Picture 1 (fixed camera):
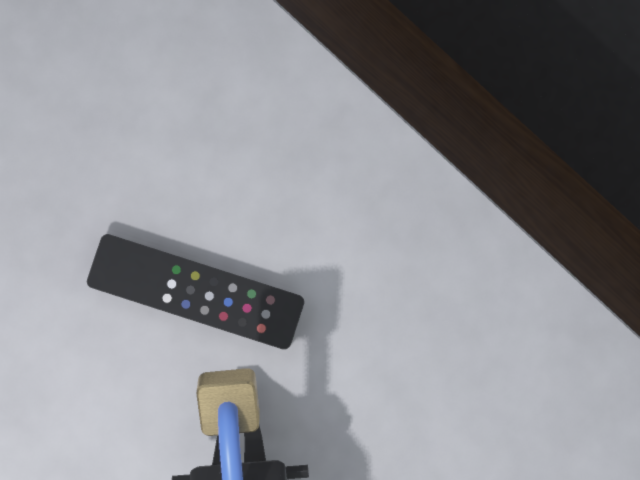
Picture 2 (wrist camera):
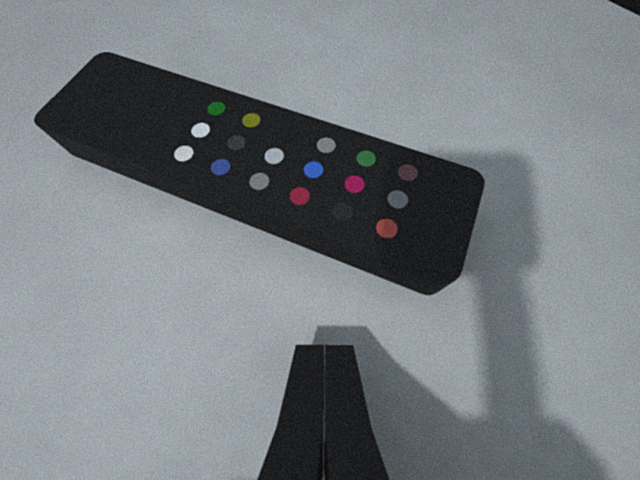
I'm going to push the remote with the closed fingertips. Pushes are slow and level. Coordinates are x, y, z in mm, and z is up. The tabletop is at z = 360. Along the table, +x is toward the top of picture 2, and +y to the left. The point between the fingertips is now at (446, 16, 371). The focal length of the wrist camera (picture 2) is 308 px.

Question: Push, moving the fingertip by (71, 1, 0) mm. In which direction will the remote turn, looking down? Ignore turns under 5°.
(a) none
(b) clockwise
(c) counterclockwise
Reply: c
